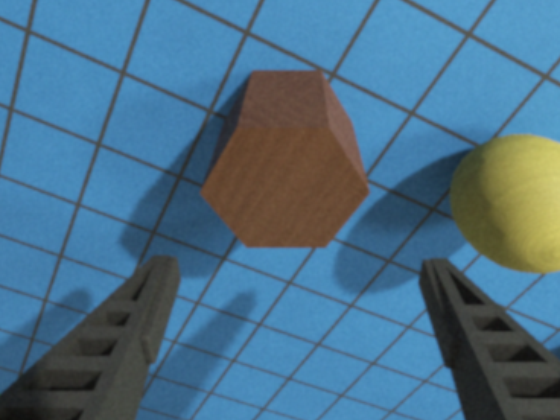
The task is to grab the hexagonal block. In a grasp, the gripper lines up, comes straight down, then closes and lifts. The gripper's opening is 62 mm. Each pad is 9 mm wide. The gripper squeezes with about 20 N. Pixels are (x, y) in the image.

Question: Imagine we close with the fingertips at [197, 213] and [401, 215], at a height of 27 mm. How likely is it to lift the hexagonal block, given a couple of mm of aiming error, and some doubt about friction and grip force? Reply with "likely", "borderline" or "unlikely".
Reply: borderline
